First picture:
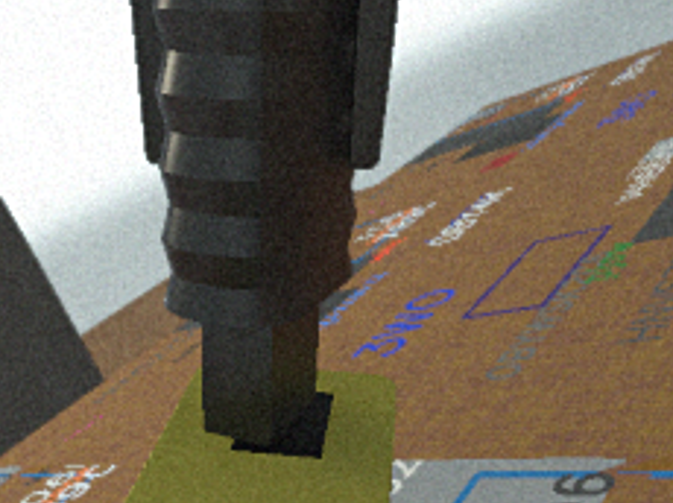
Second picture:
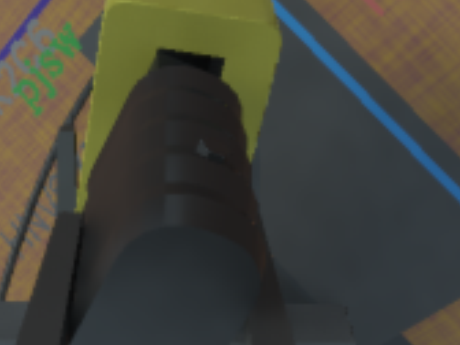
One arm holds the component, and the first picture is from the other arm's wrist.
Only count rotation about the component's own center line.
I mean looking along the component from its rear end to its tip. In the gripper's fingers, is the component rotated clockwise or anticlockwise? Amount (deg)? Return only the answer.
clockwise, 24°
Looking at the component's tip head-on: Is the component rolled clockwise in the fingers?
no
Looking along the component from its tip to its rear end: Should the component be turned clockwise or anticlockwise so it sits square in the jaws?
clockwise
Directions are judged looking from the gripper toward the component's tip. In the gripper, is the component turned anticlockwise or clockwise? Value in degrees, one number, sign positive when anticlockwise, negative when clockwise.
-24
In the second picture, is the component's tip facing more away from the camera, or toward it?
away
